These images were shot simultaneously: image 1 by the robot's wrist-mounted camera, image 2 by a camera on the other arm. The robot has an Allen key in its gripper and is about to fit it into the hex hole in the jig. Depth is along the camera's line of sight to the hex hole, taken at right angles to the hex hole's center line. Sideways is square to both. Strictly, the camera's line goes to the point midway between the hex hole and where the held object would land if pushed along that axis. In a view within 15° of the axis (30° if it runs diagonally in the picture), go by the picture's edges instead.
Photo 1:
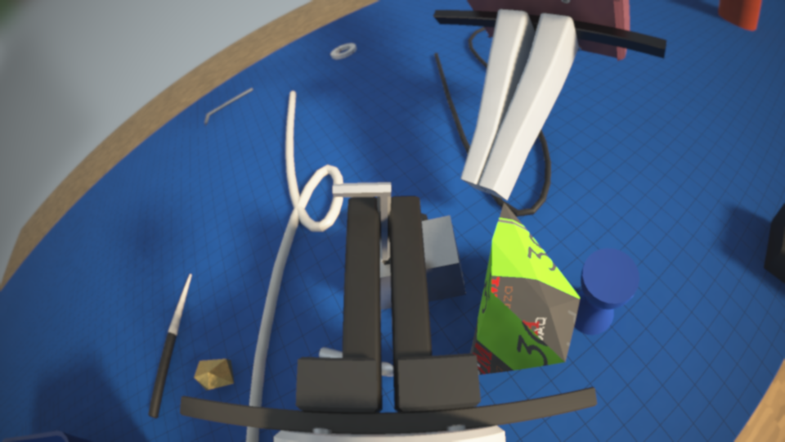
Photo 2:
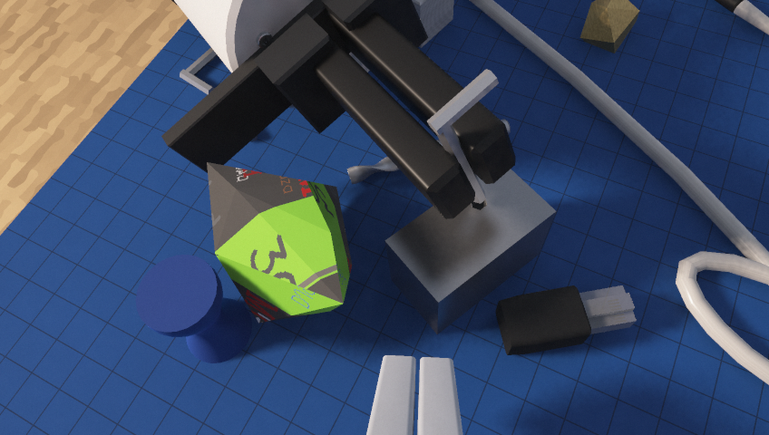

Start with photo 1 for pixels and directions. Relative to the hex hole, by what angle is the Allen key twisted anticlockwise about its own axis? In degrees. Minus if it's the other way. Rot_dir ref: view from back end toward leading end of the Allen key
-2
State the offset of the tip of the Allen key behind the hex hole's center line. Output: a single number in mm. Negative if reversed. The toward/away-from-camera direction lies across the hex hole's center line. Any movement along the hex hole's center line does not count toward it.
0
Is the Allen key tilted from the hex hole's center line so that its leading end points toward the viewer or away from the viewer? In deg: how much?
11° away
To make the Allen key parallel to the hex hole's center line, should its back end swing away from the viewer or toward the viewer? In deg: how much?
11° away
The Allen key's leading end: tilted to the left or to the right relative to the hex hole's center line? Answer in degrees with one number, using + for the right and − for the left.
-13
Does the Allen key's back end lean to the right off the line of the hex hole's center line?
Yes
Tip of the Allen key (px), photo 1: (384, 256)
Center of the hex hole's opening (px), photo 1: (387, 260)
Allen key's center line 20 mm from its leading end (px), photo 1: (384, 231)
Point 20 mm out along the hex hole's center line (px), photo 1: (372, 233)
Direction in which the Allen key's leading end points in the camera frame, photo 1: [-0.01, 0.55, 0.84]
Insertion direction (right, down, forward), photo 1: [0.27, 0.59, 0.76]
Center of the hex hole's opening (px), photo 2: (478, 202)
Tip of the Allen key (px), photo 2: (479, 197)
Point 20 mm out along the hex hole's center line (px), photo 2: (484, 166)
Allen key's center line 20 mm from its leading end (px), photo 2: (464, 168)
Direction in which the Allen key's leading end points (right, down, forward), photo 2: [0.35, 0.35, 0.87]
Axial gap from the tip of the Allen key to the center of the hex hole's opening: 3 mm
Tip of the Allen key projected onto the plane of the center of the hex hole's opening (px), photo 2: (478, 202)
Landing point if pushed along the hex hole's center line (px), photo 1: (387, 260)
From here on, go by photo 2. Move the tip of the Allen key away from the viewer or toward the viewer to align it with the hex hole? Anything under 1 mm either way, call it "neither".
neither
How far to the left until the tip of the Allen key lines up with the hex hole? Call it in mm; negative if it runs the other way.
0
